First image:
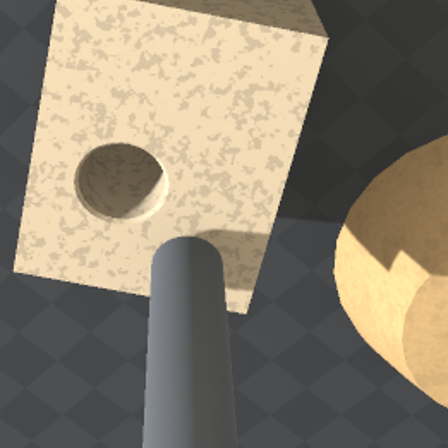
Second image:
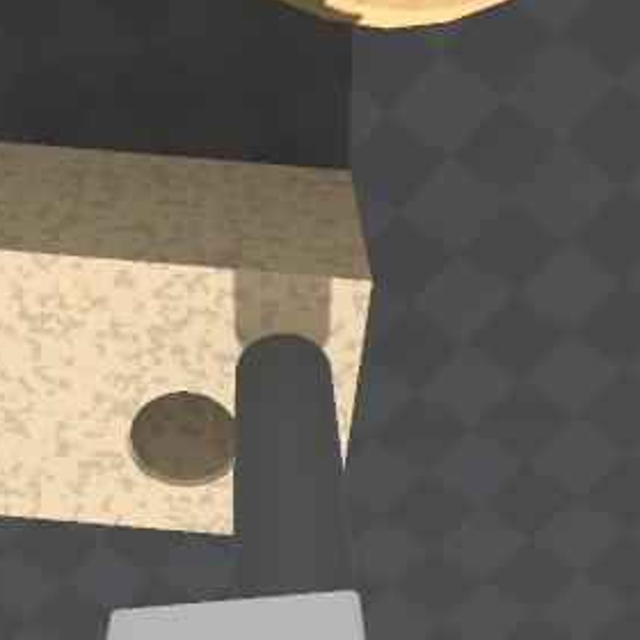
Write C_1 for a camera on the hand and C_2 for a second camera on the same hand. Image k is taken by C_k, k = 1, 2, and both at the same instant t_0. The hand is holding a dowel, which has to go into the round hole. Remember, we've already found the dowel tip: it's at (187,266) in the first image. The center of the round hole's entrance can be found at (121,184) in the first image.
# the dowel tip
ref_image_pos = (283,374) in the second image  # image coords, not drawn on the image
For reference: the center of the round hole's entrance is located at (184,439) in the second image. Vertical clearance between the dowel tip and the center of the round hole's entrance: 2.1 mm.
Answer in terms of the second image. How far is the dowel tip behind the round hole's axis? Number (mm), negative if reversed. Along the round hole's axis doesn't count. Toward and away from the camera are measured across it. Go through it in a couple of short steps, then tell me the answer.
The second image: tip at (283,374), round hole at (184,439)
The first image: tip at (187,266), round hole at (121,184)
Let g be the gap along the axis, d the offset away from the second image's camera, and s the offset to the right in the second image
s ≈ 9.7 mm
In the second image it looks -6.8 mm out along the axis: 0.63 g + 0.77 d - 0.05 s = -6.8
In the first image it looks 9.8 mm across the axis (right is positive): -1.0 d - 0.01 s = 9.8
Solving: g = 2.1 mm, d = -9.9 mm
=> -9.9
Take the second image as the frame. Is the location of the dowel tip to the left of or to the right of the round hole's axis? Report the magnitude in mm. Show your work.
Tip at (283,374), round hole at (184,439)
Gap along the axis ≈ 2.1 mm
Pushed straight in, it lands at (282,361)
Its miss has a component of 96.7 px to the right
Scale that way ≈ 9.98 px/mm
Offset = 96.7 / 9.98 = 9.7 mm
=> right, 9.7 mm
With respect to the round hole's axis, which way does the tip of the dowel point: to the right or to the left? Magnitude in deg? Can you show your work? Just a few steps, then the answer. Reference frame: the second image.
Tip at (283,374)
20 mm back along its center line: (291,525)
If it were straight, that would be at (291,525)
The difference has a component of 0.0 px to the left
At about 12.6 px/mm, that's 0.0 / 12.6 = 0.0 mm
Its back end leans asin(0.0 / 20) = 0° that way
=> 0 deg
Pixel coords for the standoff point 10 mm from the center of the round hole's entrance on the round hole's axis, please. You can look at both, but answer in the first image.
(115,229)
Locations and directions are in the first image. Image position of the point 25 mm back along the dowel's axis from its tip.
(189,418)
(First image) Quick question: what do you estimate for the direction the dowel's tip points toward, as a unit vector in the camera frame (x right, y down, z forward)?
[0.04, -0.37, 0.93]
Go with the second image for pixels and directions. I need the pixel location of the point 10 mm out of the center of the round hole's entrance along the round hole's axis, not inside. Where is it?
(178,509)
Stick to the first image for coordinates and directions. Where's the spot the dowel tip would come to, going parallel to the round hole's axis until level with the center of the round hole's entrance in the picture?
(187,256)
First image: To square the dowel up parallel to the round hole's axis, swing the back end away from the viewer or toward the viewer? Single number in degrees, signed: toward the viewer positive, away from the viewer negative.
0
